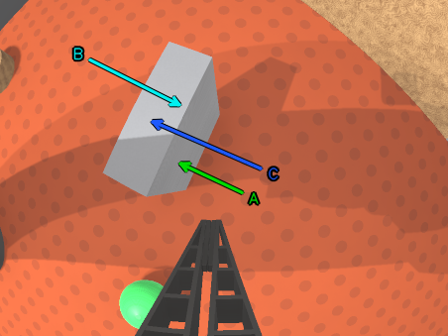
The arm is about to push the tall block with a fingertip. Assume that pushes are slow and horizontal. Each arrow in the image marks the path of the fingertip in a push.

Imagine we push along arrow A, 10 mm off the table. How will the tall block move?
It slides, and turns clockwise by about 20° (seen from above).

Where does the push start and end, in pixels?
From (242, 192) to (180, 163)
